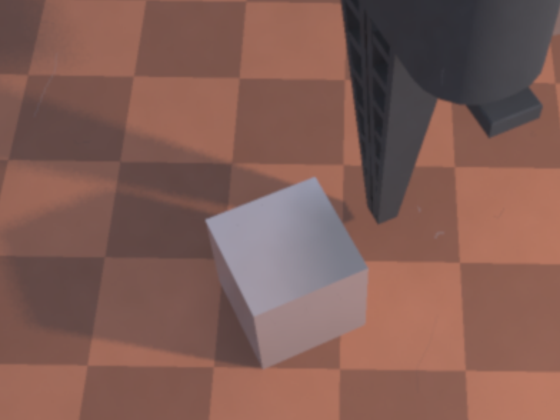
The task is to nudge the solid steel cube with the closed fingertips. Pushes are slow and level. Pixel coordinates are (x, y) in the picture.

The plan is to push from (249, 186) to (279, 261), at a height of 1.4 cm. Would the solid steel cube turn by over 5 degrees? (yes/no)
no
